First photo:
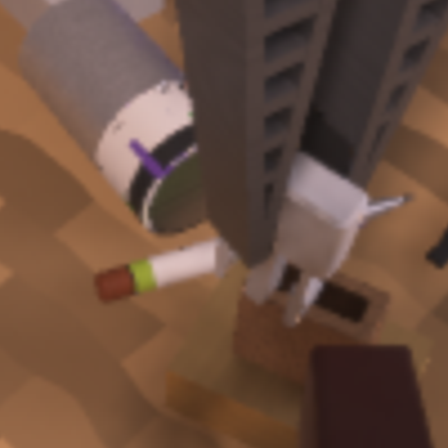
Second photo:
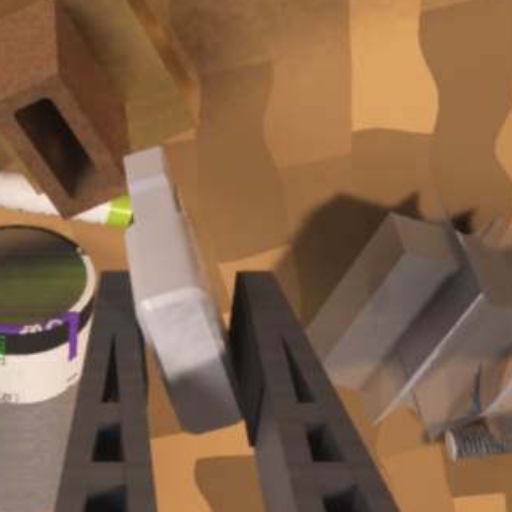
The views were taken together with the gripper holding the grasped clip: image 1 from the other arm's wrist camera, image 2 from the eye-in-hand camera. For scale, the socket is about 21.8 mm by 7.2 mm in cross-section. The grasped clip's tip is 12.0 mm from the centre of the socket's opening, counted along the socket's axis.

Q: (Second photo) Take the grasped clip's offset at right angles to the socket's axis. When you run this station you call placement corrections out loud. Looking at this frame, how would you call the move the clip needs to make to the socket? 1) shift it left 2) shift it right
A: 1
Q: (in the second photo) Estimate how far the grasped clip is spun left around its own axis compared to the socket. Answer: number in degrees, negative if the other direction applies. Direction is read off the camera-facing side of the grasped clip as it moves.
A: -9
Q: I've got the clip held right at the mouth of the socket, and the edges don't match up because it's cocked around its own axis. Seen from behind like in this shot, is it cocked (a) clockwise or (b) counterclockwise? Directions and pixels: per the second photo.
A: a
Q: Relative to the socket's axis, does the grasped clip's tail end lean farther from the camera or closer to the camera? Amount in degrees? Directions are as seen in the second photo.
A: Closer, 7°
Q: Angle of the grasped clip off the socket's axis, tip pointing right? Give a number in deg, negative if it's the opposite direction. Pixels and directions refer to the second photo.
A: -1
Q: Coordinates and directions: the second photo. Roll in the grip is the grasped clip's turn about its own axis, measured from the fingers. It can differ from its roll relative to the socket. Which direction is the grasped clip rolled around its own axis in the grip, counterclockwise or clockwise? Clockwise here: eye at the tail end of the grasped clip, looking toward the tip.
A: Counterclockwise
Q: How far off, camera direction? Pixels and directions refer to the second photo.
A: 2.5 mm too far from the camera.
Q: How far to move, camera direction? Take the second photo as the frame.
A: 2.5 mm toward the camera.
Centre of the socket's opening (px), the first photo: [316, 291]
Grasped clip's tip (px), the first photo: [260, 289]
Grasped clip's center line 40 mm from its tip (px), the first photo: [297, 176]
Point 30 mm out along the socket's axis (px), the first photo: [336, 201]
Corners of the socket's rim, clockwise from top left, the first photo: [275, 258], [371, 299], [359, 324], [262, 282]
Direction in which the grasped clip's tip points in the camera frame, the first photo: [-0.10, 0.58, 0.81]
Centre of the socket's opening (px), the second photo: [61, 150]
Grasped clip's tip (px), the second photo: [159, 198]
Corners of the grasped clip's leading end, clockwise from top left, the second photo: [123, 157], [162, 144], [194, 238], [157, 249]
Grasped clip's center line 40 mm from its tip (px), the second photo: [192, 362]
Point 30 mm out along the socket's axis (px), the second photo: [67, 272]
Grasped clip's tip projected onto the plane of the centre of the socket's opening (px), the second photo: [152, 153]
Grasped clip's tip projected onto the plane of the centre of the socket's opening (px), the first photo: [255, 322]
